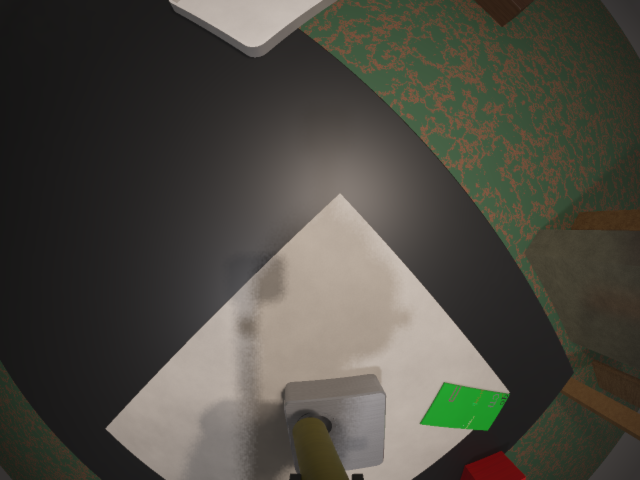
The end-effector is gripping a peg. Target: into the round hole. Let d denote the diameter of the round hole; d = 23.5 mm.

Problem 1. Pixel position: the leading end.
(309, 431)
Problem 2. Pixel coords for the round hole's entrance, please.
(316, 427)
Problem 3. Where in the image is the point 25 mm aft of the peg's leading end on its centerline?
(315, 451)
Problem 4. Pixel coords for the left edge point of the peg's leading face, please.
(292, 433)
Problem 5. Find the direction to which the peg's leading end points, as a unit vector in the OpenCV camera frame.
[-0.20, 0.13, 0.97]
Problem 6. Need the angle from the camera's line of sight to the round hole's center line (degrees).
40
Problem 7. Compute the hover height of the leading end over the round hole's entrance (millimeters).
16.0
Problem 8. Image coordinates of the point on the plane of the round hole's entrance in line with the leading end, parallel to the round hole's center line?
(308, 417)
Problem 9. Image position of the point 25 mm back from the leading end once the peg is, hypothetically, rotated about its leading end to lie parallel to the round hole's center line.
(311, 456)
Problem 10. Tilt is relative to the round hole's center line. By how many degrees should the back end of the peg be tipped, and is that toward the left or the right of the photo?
7°, toward the left.
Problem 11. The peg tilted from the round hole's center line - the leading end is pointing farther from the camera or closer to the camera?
Farther
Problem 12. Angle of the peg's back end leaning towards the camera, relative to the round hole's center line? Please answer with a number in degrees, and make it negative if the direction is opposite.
10
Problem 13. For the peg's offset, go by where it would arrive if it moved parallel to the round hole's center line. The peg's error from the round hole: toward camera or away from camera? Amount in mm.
Toward camera, 9.7 mm.
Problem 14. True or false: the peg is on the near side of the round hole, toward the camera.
True
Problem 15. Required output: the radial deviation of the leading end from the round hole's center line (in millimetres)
10.9
